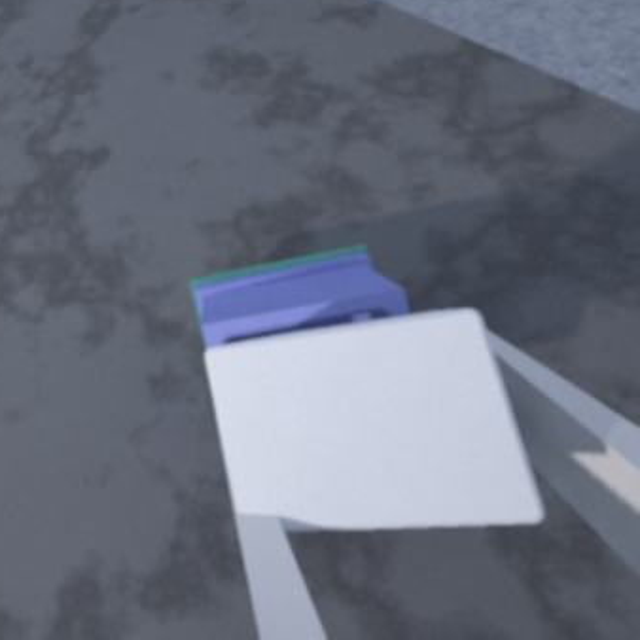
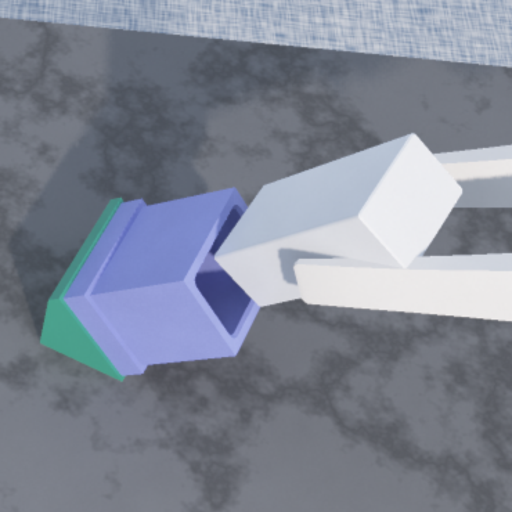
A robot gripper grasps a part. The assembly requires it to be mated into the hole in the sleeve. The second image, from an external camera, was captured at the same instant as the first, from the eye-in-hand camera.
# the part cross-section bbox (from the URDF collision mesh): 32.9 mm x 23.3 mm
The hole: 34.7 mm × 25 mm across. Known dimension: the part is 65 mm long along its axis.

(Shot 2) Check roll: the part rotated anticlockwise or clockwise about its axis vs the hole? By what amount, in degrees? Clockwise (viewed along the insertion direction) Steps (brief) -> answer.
Across its tip, its midline runs from (239,221) to (284,269)
Matched to the hole, that would run from (239,221) to (284,269)
So it's rolled about 0°
=> 0°
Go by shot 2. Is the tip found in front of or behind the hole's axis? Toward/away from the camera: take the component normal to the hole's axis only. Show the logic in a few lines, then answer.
Shot 2: tip at (262,245), hole at (235,271)
Shot 1: tip at (369,379), hole at (317,381)
Let g be the gap along the axis, d the offset away from shot 2's camera, and s the offset downward in shot 2
s ≈ -6.5 mm
In shot 2 it looks 9.4 mm out along the axis: 0.82 g + 0.58 d + 0.01 s = 9.4
In shot 1 it looks 9.5 mm across the axis (right is positive): 0.63 d - 0.78 s = 9.5
Solving: g = 6.6 mm, d = 7.0 mm
=> behind
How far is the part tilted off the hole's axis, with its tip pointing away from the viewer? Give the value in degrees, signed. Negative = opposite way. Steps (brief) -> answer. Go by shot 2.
If it were straight, the part would be seen about 56° from end-on
It's seen about 40° from end-on
Its tail end leans 56 - 40 = 16° toward the viewer, so its tip points away from the viewer
=> 16
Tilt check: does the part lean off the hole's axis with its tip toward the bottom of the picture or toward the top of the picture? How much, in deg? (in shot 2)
down, 4°
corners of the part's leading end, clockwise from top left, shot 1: (277,337), (440,312), (475,428), (303,443)
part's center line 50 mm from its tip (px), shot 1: (359,410)
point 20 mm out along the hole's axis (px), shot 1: (333,412)
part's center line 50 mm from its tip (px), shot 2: (373,213)
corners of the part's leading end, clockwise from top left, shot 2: (264,186), (308,234), (259,306), (213,257)
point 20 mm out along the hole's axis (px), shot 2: (289,262)
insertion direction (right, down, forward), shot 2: [-0.68, 0.06, 0.73]
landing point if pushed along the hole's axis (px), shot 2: (245,248)
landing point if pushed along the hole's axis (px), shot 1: (363,370)
